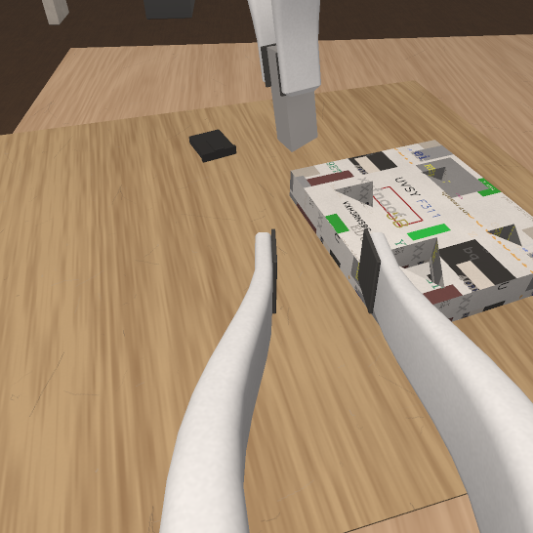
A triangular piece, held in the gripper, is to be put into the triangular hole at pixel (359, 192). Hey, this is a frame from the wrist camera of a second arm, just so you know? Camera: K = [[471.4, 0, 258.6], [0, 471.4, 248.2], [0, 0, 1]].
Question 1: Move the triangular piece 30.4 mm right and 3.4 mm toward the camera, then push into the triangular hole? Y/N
No. Swing the triangular piece's top 9 degrees right and 8 degrees toward the camera, pivoting on its tip. Twist it 32 degrees counterclockwise, as seen from its top. Then make that move, and slide it straight in.
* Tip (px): (295, 142)
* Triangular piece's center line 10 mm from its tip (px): (293, 120)
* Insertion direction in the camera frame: [0.01, 0.74, 0.68]
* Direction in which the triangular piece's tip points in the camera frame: [0.14, 0.82, 0.55]
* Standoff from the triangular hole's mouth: 21.1 mm
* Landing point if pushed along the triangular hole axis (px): (293, 182)
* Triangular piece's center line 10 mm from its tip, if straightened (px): (296, 121)
